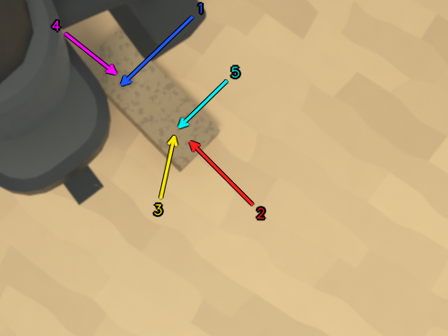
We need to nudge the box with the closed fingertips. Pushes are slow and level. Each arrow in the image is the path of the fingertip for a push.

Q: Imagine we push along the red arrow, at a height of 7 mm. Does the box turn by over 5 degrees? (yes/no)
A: no
